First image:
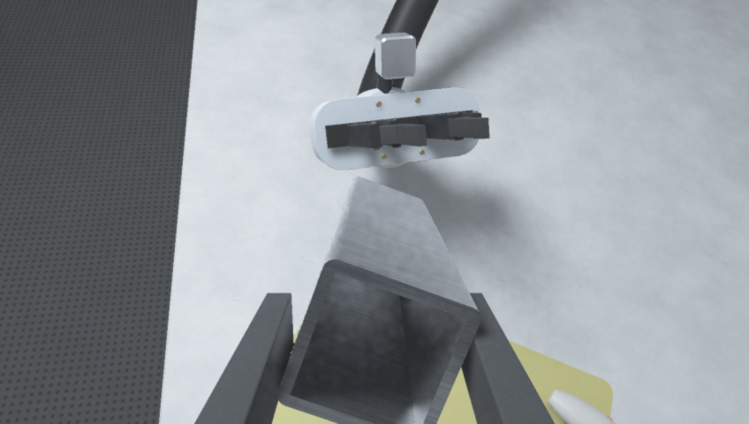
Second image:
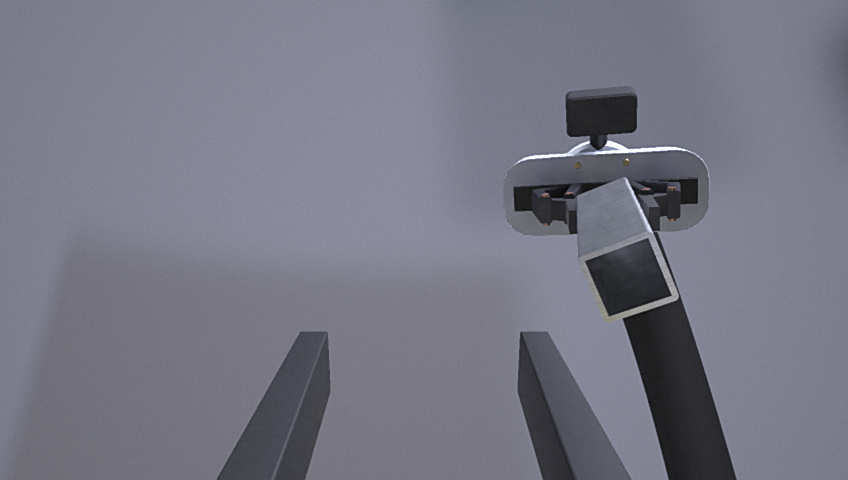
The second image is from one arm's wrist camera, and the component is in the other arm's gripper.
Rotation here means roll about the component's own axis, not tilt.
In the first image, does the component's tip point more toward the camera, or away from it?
away
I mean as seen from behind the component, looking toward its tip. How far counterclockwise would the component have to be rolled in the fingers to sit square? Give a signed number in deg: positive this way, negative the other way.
20
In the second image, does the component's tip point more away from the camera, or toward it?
toward
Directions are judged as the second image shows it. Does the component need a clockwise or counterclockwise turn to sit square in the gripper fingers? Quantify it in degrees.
clockwise, 20°
